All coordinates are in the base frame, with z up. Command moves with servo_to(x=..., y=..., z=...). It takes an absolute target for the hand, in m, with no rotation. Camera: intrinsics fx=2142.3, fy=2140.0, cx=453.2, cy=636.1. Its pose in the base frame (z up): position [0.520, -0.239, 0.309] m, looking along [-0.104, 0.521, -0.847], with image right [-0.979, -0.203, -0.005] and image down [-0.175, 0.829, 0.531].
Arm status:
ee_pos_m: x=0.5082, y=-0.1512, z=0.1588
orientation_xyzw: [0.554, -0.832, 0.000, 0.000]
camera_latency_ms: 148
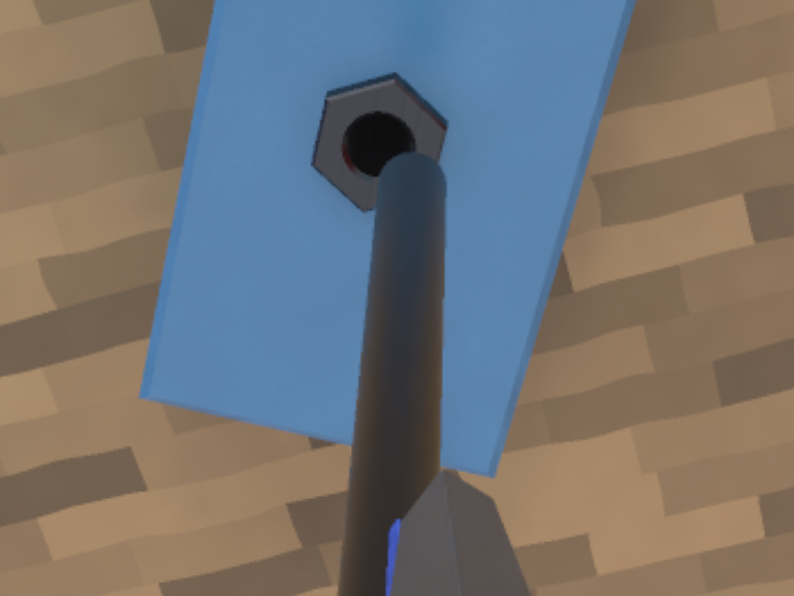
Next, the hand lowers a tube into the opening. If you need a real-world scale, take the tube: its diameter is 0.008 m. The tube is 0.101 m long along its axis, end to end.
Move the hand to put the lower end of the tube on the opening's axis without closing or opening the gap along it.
servo_to(x=0.5121, y=-0.1458, z=0.1588)
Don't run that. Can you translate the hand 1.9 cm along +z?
servo_to(x=0.5082, y=-0.1512, z=0.1778)
